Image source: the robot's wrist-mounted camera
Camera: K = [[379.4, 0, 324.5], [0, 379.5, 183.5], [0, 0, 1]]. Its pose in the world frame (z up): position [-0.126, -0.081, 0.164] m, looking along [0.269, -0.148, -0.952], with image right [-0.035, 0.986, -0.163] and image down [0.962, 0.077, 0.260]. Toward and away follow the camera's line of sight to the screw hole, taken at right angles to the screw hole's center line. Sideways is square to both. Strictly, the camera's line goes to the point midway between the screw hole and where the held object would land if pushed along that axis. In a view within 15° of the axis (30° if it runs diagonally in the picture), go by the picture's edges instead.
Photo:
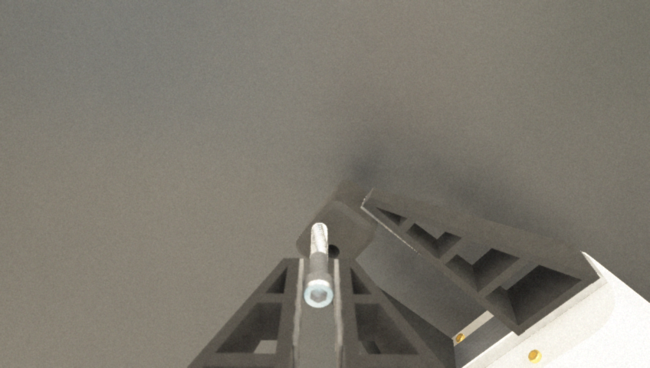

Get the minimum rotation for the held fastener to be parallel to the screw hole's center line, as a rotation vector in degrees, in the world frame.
[14, 0, -1]
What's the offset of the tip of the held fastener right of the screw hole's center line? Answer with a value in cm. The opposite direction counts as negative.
-0.80
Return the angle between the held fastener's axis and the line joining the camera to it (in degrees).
27°
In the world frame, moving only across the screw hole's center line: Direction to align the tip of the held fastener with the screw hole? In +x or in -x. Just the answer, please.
+x
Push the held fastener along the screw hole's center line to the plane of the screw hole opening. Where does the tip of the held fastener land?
(321, 226)
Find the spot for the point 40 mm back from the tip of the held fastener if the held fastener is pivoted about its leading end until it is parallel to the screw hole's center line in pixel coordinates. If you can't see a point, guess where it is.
(285, 292)
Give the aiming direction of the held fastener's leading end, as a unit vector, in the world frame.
[-0.08, -0.17, -0.98]
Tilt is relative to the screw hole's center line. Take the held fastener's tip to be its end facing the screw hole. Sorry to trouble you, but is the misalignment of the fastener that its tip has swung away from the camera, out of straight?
Yes
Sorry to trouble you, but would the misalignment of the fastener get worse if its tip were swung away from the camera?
Yes
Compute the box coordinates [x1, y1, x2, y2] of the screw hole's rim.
[324, 244, 339, 258]
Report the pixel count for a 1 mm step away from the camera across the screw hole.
2.2
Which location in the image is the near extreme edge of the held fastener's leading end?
(322, 223)
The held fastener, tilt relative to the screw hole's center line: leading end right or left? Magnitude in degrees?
left, 13°
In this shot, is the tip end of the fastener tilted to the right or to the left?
It's tilted to the left.
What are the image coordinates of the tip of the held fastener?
(319, 229)
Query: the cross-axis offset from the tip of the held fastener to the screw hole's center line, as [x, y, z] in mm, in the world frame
[10.6, 4.5, -0.7]
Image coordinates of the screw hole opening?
(331, 251)
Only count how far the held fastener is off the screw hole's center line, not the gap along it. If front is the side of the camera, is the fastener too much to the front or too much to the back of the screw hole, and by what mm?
Too much to the front, 8.3 mm.
